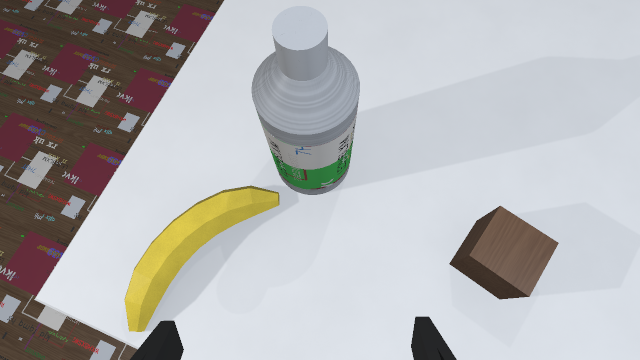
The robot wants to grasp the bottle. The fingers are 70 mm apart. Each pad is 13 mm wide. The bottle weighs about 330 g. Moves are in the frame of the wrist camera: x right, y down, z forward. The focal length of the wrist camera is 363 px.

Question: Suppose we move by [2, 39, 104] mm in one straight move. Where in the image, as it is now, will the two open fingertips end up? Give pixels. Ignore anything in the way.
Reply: [252, 325] and [371, 323]

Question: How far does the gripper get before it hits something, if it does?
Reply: All the way
